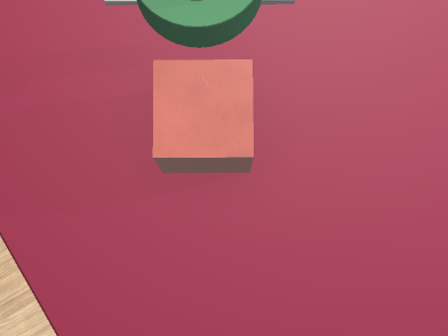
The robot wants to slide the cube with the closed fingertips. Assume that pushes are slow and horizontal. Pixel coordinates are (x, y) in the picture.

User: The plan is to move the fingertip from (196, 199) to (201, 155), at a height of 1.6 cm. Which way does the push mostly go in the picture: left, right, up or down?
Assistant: up

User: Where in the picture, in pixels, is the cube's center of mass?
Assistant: (204, 120)

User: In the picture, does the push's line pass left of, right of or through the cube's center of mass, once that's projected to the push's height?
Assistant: Through it

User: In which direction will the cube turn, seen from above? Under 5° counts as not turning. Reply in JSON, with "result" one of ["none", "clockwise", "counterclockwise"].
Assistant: {"result": "none"}
